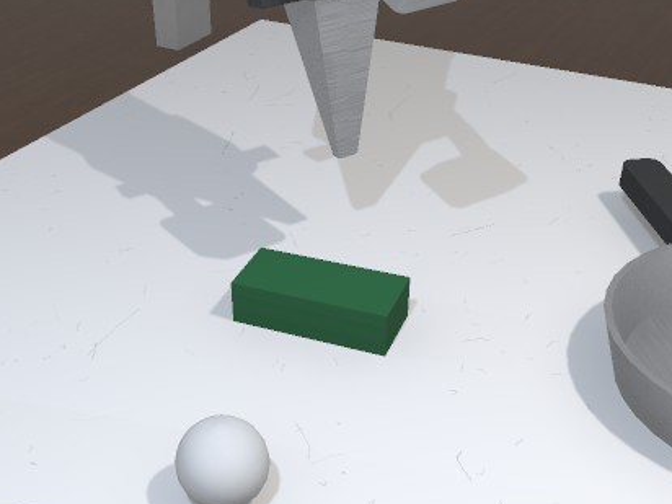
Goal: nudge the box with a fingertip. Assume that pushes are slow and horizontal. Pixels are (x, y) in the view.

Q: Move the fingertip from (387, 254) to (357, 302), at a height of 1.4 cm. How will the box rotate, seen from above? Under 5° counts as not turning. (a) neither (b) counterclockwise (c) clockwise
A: c
